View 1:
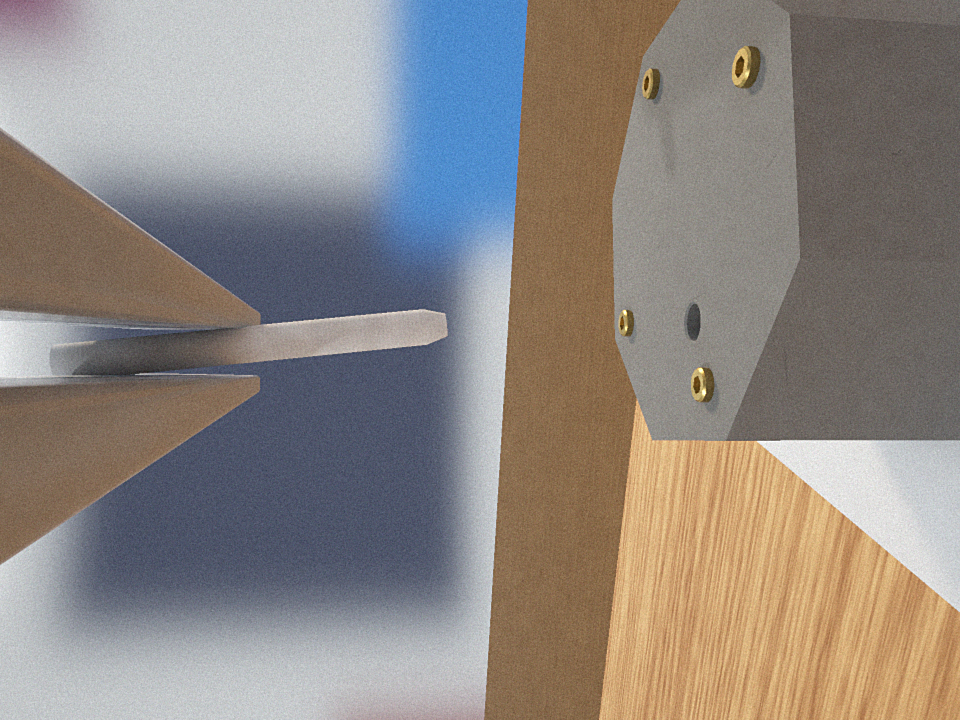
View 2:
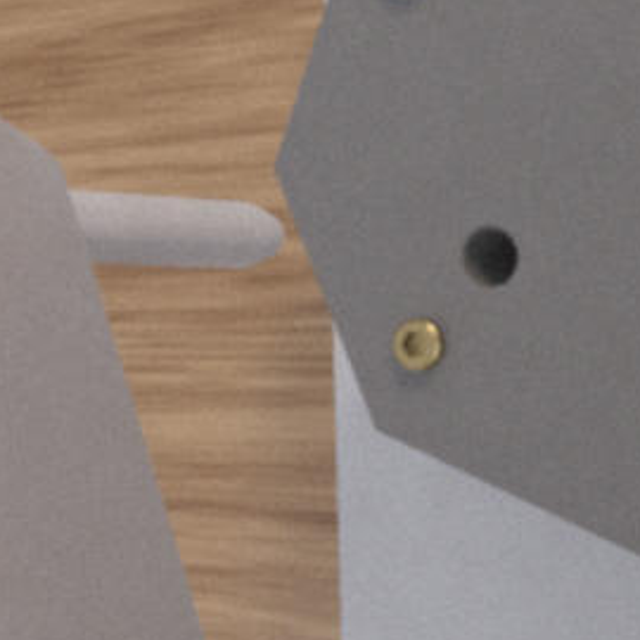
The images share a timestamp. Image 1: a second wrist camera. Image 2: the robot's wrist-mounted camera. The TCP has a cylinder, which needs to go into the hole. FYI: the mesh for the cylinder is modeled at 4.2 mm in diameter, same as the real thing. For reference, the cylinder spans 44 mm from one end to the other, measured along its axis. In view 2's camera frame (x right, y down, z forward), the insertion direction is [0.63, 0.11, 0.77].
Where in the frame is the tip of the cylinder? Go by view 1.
(446, 324)
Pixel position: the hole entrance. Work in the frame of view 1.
(692, 322)
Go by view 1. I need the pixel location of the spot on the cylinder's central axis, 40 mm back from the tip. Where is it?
(96, 359)
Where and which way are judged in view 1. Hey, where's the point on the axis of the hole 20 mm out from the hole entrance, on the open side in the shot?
(534, 319)
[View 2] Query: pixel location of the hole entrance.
(488, 257)
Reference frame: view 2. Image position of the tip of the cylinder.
(267, 236)
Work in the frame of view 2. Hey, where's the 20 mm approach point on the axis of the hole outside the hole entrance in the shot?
(359, 241)
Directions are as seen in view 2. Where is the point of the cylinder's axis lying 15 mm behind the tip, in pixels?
(108, 228)
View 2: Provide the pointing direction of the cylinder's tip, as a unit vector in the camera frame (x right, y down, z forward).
[0.71, 0.07, 0.70]
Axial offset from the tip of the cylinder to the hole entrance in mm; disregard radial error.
30.7 mm
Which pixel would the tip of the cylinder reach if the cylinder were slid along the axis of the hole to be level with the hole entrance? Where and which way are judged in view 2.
(479, 261)
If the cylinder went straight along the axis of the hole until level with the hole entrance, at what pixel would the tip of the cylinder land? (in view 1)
(692, 329)
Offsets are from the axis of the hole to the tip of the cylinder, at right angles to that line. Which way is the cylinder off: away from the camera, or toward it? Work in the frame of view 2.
away
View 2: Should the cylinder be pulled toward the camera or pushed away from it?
pulled
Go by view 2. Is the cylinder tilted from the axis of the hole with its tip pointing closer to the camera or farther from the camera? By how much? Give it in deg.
Closer, 6°
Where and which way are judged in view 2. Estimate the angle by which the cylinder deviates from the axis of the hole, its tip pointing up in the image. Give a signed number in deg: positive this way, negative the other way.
3
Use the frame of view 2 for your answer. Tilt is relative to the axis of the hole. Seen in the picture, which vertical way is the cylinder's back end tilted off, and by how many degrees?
Down, 3°
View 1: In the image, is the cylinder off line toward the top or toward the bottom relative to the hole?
Toward the bottom
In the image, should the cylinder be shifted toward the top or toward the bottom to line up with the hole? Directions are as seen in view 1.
Toward the top
